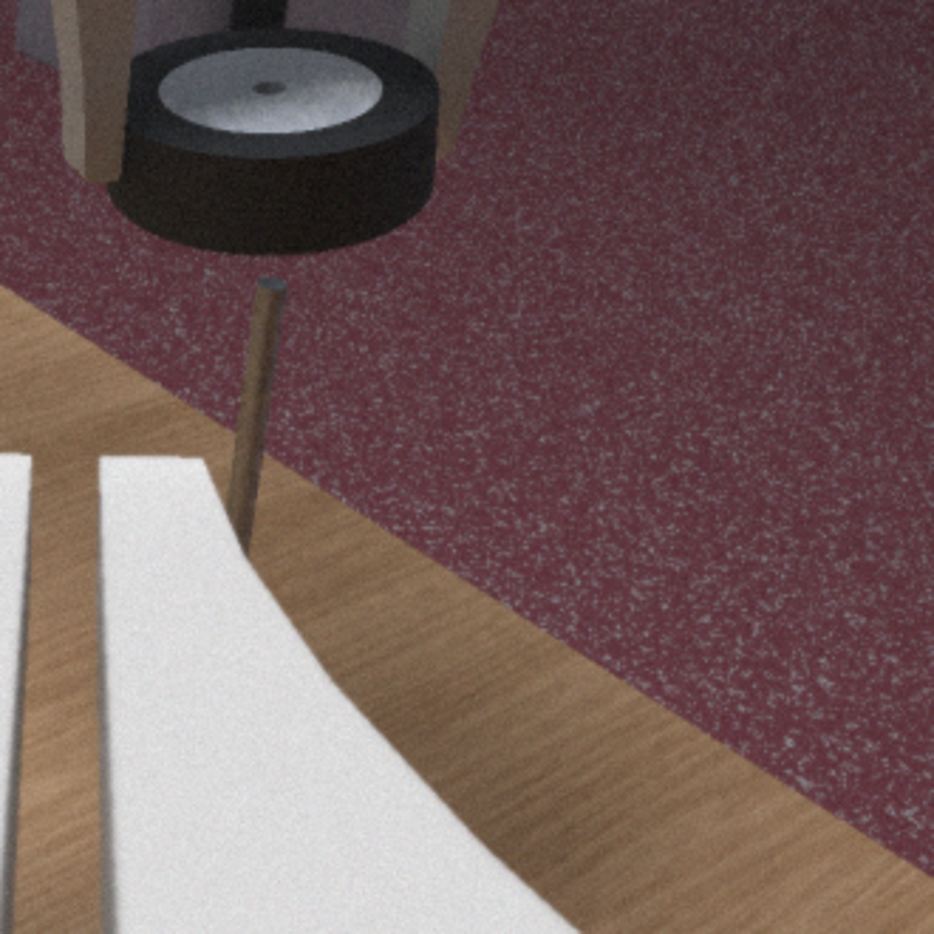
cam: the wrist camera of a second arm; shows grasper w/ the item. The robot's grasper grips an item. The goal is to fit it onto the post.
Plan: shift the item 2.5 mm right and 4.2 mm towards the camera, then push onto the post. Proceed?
No. Tilt the item's rear end 7° right and 4° away from the camera, pivoting on its leading end. Then make that move, and push it straight on.
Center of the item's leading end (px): (268, 183)
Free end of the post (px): (272, 283)
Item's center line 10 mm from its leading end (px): (269, 117)
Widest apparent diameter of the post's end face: 31 px
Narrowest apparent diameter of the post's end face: 13 px
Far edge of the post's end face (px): (273, 277)
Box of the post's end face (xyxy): [257, 277, 288, 290]
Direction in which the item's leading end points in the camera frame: [0.05, 0.85, 0.53]
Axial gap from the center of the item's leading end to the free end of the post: 13.4 mm
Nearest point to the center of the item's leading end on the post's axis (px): (284, 197)
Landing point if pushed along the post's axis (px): (257, 269)
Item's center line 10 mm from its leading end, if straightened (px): (278, 116)
